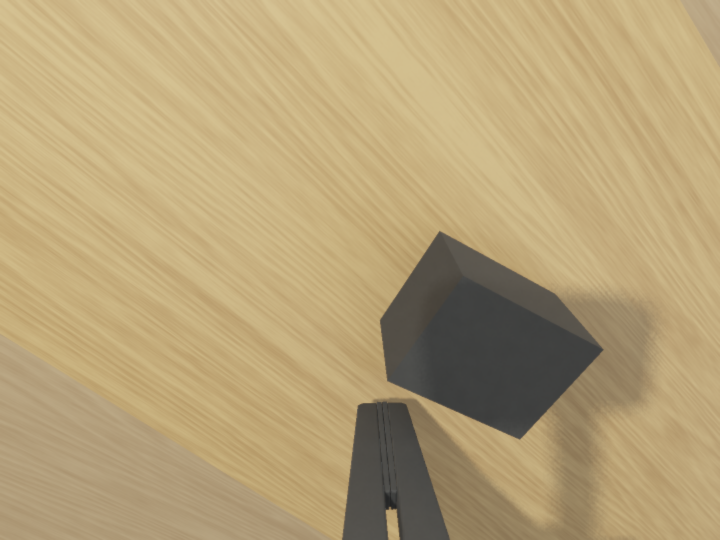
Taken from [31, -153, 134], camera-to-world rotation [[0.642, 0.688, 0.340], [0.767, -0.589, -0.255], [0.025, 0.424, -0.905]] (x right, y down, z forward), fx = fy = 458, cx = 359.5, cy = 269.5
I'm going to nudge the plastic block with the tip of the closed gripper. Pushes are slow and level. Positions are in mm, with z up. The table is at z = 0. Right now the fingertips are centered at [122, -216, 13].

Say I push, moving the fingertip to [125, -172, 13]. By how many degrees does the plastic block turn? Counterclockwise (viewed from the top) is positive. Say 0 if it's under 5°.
30

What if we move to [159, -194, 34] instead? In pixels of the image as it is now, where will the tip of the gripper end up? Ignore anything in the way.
[513, 490]

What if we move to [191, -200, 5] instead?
[518, 477]

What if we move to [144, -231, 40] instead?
[393, 534]

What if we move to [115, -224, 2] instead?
[349, 389]
